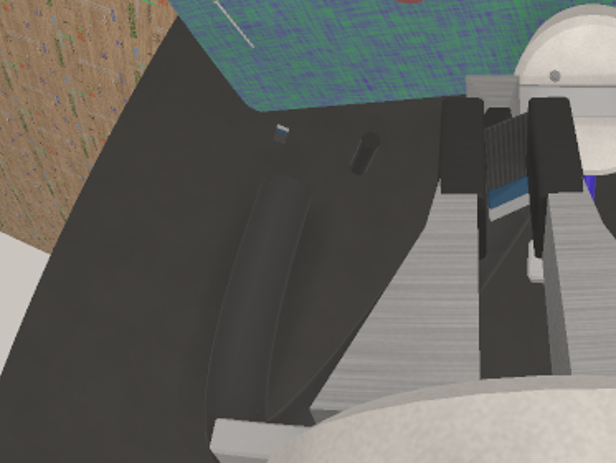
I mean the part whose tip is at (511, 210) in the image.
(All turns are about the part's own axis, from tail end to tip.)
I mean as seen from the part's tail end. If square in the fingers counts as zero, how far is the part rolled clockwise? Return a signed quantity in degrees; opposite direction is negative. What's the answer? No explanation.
-28
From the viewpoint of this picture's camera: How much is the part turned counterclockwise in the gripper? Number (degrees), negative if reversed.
28
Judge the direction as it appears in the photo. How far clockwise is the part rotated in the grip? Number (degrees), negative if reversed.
-28
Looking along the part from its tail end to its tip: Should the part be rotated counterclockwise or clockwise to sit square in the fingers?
clockwise
